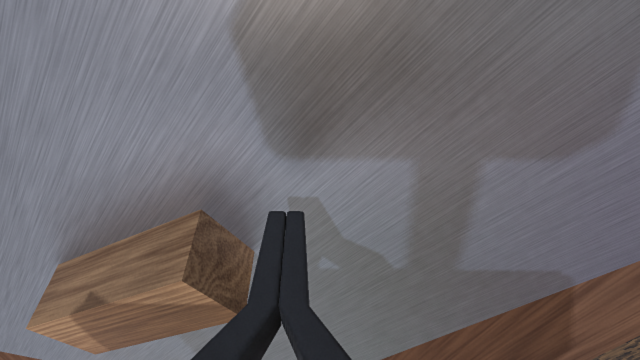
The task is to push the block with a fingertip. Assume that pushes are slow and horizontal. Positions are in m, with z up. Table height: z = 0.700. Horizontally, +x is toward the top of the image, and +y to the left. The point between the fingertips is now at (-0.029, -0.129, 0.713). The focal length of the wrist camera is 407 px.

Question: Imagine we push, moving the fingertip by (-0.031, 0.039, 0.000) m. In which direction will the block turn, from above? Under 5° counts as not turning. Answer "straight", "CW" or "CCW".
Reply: straight

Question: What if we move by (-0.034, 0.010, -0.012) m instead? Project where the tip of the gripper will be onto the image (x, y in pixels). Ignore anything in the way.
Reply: (265, 256)

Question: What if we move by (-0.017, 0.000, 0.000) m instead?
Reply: (291, 261)

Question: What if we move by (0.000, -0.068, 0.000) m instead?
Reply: (567, 230)

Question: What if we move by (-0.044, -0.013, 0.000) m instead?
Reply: (335, 306)

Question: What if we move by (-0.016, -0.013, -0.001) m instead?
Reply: (340, 255)
